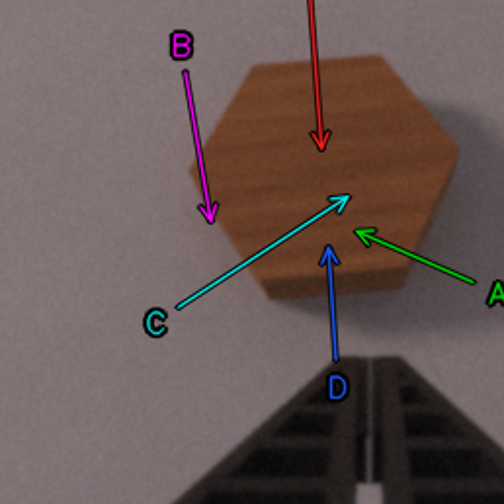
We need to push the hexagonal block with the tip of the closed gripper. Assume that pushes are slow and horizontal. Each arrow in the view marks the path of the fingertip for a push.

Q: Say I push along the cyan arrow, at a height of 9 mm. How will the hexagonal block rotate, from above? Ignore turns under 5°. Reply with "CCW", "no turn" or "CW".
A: CCW

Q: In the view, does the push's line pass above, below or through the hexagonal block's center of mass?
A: Below it

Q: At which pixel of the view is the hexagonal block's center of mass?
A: [326, 174]

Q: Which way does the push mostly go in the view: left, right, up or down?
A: right

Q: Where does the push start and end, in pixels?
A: From [177, 307] to [347, 197]
